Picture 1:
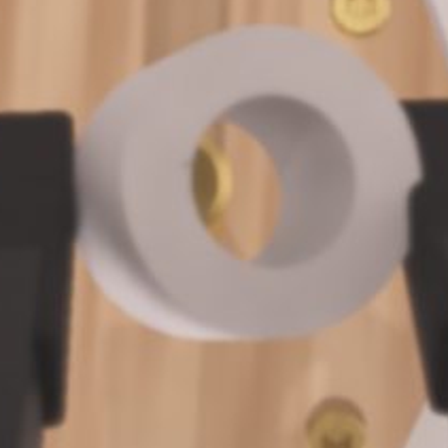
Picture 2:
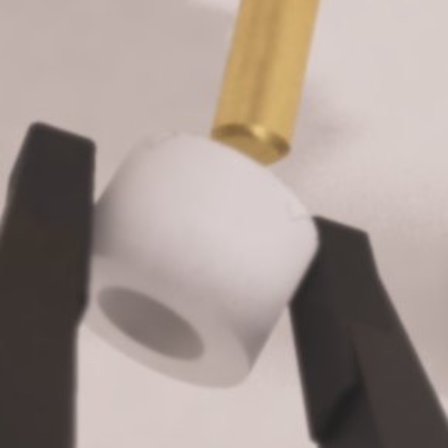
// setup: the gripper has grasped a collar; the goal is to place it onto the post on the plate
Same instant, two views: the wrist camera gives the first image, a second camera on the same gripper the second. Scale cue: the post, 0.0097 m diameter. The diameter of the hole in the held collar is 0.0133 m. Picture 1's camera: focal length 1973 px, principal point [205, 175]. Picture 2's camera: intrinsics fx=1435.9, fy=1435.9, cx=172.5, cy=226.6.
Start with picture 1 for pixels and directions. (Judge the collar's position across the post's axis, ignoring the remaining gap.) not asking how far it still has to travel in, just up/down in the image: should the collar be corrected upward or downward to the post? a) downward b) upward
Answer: b
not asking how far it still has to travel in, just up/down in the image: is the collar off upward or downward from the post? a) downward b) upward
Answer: a
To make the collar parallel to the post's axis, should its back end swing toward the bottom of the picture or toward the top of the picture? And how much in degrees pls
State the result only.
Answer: 0°
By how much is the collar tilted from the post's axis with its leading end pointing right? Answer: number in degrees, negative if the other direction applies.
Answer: -17
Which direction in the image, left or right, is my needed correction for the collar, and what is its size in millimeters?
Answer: Left, 2.5 mm
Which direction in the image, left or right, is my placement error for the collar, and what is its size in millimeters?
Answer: Right, 2.5 mm
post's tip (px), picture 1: [177, 181]
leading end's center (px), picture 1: [205, 196]
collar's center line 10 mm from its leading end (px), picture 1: [243, 188]
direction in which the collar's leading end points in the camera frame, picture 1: [-0.30, 0.08, 0.95]
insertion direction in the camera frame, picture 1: [-0.01, 0.09, 1.00]
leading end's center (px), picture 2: [221, 201]
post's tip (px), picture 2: [248, 151]
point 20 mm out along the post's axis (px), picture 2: [214, 309]
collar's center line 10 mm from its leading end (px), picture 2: [181, 270]
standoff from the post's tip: 8.1 mm
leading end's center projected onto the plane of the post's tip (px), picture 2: [235, 138]
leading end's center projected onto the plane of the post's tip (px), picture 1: [205, 204]
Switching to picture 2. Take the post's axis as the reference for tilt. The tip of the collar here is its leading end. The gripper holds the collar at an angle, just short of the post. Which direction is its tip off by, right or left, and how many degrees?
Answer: Right, 16 degrees
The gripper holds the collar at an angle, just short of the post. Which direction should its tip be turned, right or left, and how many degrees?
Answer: Left, 16 degrees
